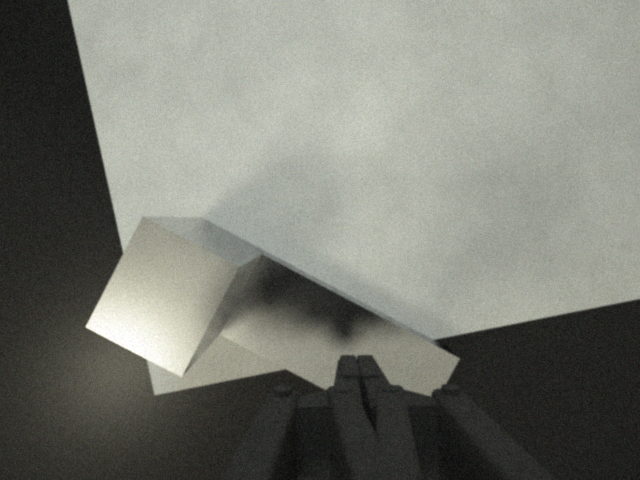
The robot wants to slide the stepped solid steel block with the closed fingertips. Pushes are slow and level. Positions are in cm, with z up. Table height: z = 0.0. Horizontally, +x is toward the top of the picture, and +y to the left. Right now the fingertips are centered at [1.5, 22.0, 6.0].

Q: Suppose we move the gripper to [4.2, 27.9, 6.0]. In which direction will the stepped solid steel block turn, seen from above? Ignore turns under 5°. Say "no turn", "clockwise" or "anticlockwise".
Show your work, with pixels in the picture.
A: The push goes from [356, 385] to [172, 301].
In the picture, it goes mostly left.
The center of mass is at [255, 307]. Projected to the push's height, it's at [239, 327].
The push's line passes through the center of mass.
Pushing left, through the center of mass, slides it with almost no turn.
Answer: no turn
